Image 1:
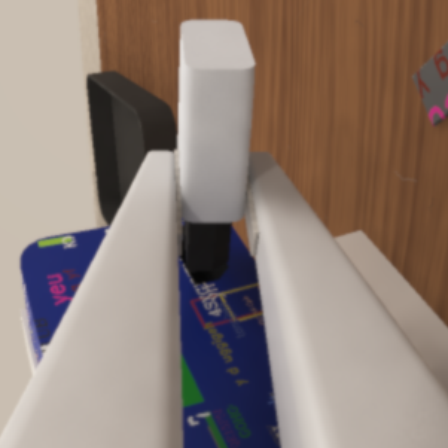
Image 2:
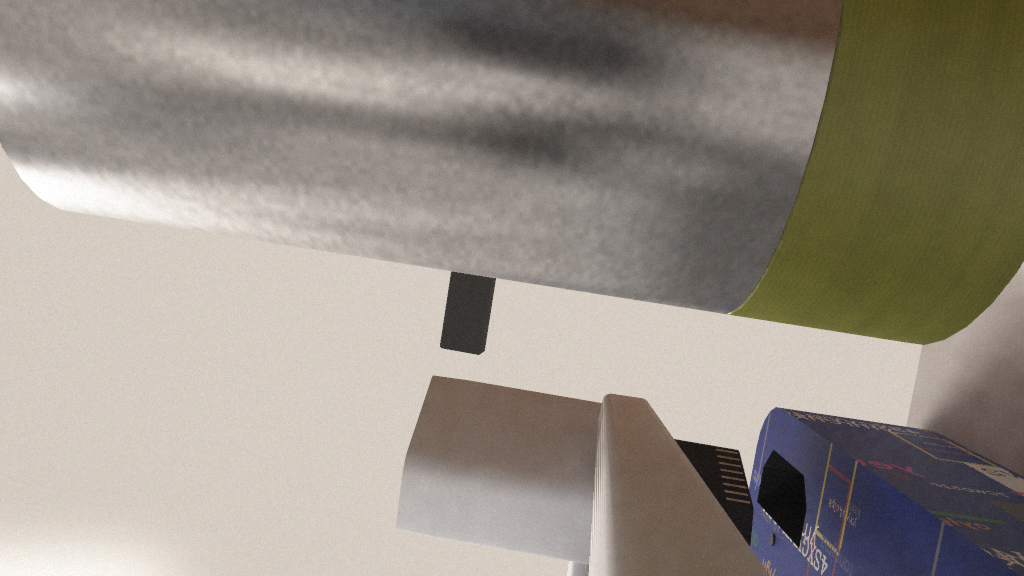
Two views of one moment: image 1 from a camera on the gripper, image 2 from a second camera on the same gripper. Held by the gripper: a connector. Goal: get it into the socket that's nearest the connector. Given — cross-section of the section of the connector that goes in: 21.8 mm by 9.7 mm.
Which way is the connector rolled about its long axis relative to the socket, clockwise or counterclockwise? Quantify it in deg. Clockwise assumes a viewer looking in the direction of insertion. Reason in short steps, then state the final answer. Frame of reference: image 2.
Across its tip, its midline runs from (731, 528) to (746, 477)
Matched to the socket, that would run from (733, 533) to (744, 473)
So it's rolled about 19° clockwise
=> Clockwise, 19°

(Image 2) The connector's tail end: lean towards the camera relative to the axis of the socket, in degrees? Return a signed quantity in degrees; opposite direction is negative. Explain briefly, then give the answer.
If it were straight, the connector would be seen about 73° from end-on
It's seen about 76° from end-on
Its tail end leans 76 - 73 = 3° farther from the camera, so its tip points closer to the camera
=> -3

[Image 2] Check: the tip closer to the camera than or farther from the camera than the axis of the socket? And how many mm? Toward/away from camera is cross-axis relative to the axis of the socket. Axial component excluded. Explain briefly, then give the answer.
Image 2: tip at (739, 503), socket at (782, 492)
Image 1: tip at (205, 242), socket at (198, 251)
Let g be the gap along the axis, d the offset away from image 2's camera, and s the offset downward in image 2
s ≈ 2.6 mm
In image 2 it looks 6.2 mm out along the axis: 0.94 g + 0.33 d = 6.2
In image 1 it looks 1.6 mm across the axis (right is positive): -0.63 d - 0.77 s = 1.6
Solving: g = 8.6 mm, d = -5.7 mm
=> Closer, 5.7 mm

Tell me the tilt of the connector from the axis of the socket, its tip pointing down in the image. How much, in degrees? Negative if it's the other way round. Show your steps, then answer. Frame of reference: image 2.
Tip at (739, 503)
50 mm back along its center line: (421, 448)
If it were straight, that would be at (419, 456)
The difference has a component of 8.3 px up in the image
At about 6.58 px/mm, that's 8.3 / 6.58 = 1.3 mm
Its tail end leans asin(1.3 / 50) = 1° that way, so its tip points down in the image
=> 1

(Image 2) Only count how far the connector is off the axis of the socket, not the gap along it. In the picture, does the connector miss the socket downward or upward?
It misses downward in the picture.

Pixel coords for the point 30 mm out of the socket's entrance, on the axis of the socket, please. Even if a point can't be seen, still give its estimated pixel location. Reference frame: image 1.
(204, 154)

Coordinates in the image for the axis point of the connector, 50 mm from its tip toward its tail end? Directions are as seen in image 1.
(215, 46)

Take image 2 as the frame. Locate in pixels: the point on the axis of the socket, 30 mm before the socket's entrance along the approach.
(600, 465)

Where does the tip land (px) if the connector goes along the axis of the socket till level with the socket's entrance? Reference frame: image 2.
(793, 511)

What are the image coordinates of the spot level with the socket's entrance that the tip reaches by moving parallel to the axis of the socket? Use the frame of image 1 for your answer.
(203, 268)
